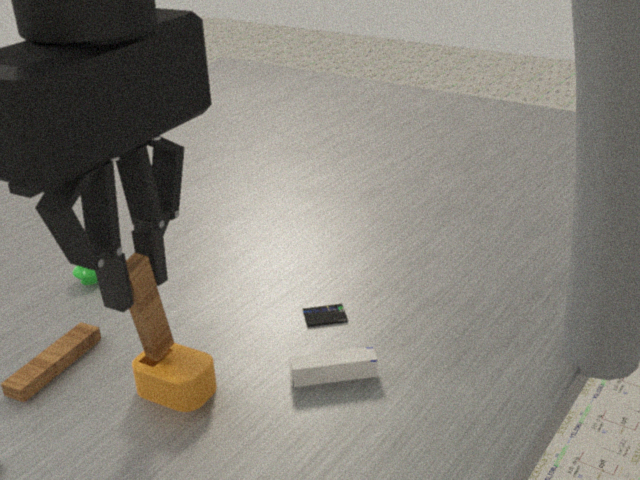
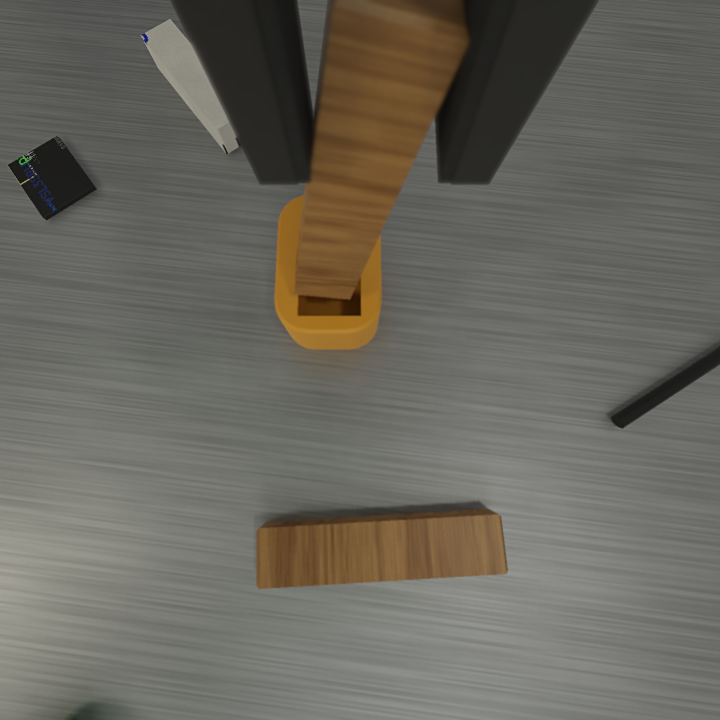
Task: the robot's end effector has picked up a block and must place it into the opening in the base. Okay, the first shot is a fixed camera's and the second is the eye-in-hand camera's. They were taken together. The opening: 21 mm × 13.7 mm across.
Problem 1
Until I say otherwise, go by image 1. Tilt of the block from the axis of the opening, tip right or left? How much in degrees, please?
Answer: right, 6°

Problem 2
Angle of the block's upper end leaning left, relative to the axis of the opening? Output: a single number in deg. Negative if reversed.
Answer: 6

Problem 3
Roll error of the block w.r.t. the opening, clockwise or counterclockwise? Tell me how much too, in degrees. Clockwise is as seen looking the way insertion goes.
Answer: 0°

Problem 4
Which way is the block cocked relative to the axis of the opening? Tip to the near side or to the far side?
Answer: far side

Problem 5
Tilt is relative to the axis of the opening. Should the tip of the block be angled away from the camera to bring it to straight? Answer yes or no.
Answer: no
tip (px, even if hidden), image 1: (160, 350)
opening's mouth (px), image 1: (155, 355)
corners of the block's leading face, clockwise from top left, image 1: (162, 340), (173, 344), (158, 361), (148, 357)
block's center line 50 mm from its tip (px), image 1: (143, 298)
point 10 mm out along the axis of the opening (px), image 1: (153, 343)
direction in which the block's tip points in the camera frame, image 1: [0.07, 0.75, 0.66]
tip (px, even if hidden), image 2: (322, 283)
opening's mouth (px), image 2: (329, 296)
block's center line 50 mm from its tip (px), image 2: (354, 167)
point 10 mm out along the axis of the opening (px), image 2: (327, 284)
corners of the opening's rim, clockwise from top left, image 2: (298, 277), (361, 277), (361, 315), (297, 316)
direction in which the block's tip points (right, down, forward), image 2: [-0.22, 0.28, 0.94]
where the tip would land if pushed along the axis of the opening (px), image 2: (323, 287)
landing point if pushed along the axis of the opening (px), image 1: (161, 355)
